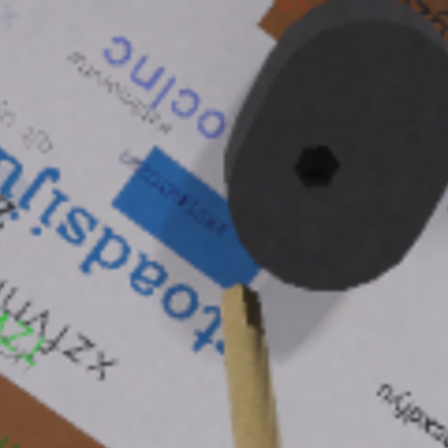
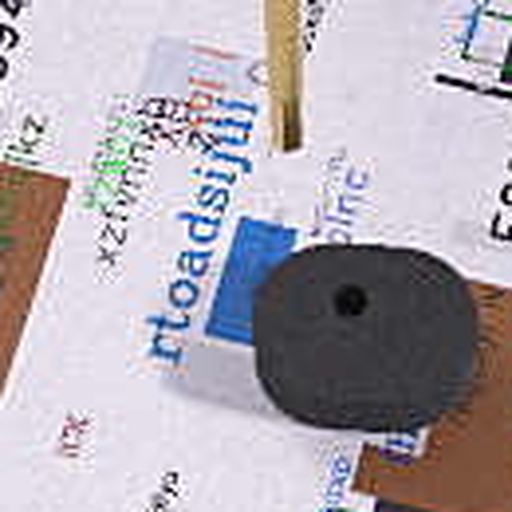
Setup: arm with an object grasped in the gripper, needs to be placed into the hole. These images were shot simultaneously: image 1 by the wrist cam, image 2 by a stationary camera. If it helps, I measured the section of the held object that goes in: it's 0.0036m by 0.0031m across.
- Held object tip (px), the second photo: (288, 139)
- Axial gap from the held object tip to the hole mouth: 23.7 mm
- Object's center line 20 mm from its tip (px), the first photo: (251, 397)
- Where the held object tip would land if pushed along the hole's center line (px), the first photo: (227, 207)
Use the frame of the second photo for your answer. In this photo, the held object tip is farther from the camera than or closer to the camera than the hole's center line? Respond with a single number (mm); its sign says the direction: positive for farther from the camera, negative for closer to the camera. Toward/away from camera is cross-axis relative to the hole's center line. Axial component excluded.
6.2
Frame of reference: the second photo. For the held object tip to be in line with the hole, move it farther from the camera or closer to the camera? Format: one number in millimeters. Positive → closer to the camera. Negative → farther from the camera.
6.2
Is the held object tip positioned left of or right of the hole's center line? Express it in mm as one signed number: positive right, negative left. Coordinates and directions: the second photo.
-6.3
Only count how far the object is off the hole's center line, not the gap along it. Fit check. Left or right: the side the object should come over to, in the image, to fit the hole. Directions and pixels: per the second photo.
Right
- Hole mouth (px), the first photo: (316, 166)
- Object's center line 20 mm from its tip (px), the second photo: (283, 28)
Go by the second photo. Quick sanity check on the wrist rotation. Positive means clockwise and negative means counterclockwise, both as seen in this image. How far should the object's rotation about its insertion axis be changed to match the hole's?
24°
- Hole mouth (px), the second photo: (350, 301)
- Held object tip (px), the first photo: (239, 302)
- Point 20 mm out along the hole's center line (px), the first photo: (333, 242)
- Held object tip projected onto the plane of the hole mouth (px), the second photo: (292, 252)
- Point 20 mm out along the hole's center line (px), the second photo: (350, 211)
